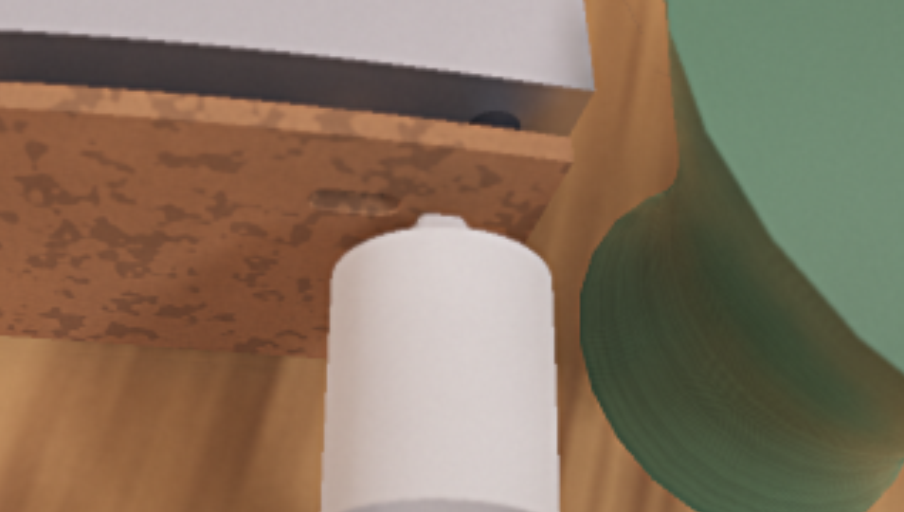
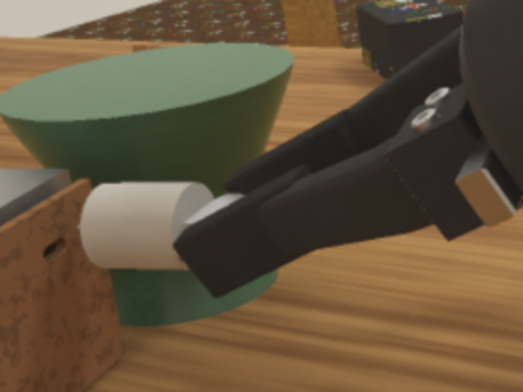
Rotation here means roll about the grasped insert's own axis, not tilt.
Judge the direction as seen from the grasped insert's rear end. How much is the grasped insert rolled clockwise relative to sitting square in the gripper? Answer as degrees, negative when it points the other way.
+8
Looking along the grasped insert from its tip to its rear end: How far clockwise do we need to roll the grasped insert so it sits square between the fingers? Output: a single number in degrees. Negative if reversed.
+8
